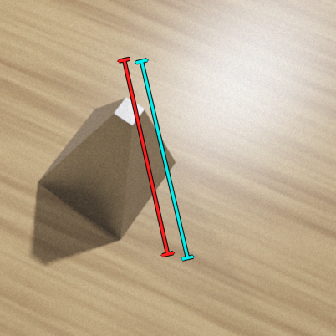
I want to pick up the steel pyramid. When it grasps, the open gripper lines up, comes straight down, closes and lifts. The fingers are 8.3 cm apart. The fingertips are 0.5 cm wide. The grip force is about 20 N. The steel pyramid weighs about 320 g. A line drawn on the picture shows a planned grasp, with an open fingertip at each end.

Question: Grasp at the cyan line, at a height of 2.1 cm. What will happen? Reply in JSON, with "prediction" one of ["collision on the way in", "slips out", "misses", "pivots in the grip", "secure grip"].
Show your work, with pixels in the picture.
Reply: Open fingertips: (141, 61) and (187, 257)
Way in: clear.
The fingers overlap it by 0.9 cm from their tips.
They meet a corner or a slope.
That's too steep for friction to hold.
Answer: {"prediction": "slips out"}
